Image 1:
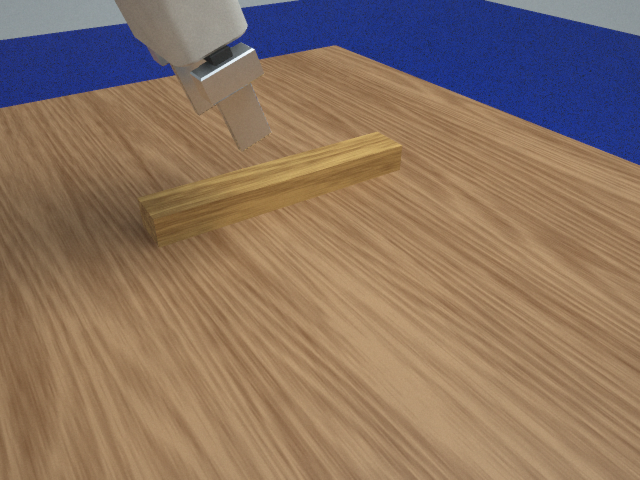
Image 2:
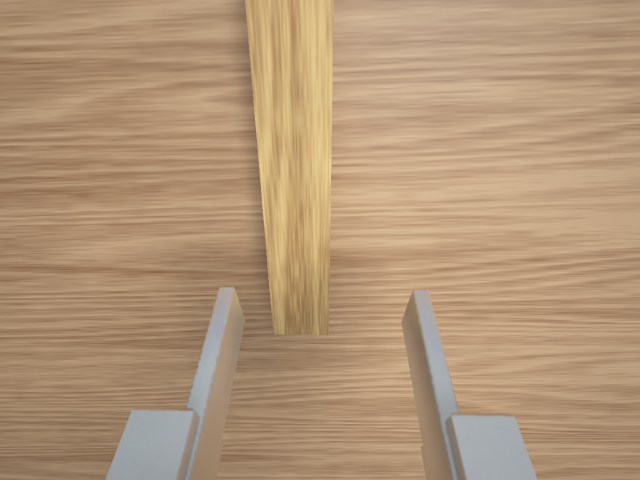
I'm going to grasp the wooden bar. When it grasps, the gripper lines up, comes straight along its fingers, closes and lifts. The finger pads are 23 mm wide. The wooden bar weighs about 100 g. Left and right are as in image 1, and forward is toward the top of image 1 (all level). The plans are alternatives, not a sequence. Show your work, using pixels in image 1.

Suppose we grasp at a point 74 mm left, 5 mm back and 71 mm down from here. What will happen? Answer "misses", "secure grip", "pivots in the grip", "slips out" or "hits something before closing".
Open fingertips: (125, 197) and (152, 235)
Their height above the table: 5 mm
Way in: a finger hits the wooden bar at (149, 214).
Answer: hits something before closing

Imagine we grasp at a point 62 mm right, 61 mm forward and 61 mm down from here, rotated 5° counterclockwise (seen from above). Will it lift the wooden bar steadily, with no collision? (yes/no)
Open fingertips: (300, 150) and (346, 178)
Their height above the table: 16 mm
Way in: clear.
The fingers overlap it by 12 mm from their tips.
Width at the pads: 35 mm
Once gripped, the pads press on it head-on.
Weight: about 100 g
Center of mass: (282, 182)
The pads can hold that.
Answer: yes

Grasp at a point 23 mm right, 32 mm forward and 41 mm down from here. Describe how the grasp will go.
Open fingertips: (252, 142) and (292, 174)
Their height above the table: 35 mm
Way in: clear.
Between the pads: nothing. They close 9 mm short of it.
Answer: The fingers miss it, and close on air.
